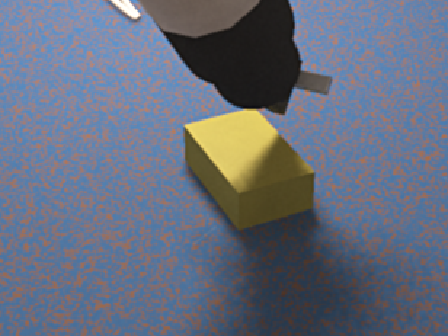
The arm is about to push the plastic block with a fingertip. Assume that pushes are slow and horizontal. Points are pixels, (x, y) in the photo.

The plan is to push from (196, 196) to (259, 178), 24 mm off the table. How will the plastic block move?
It slides, and turns counterclockwise by about 25° (seen from above).
